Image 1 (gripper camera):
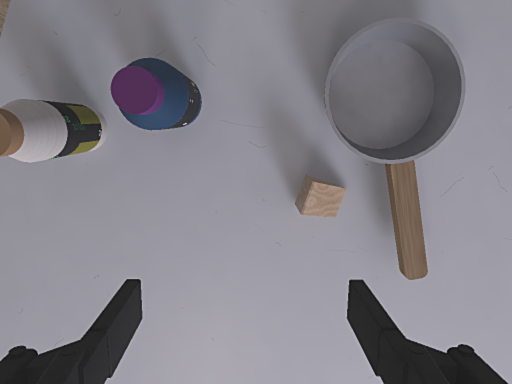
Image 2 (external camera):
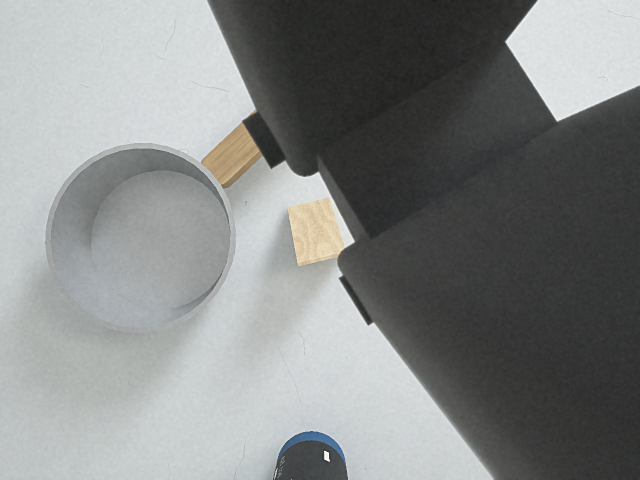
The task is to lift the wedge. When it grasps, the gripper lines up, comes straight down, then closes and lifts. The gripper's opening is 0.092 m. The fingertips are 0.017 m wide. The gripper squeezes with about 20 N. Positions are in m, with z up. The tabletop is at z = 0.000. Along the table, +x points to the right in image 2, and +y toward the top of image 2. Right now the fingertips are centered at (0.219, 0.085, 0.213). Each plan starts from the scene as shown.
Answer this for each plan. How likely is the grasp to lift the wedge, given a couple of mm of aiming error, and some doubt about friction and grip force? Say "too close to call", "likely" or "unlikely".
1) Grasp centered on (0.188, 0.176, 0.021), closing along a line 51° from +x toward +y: unlikely
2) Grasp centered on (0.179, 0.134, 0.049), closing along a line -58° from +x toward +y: unlikely
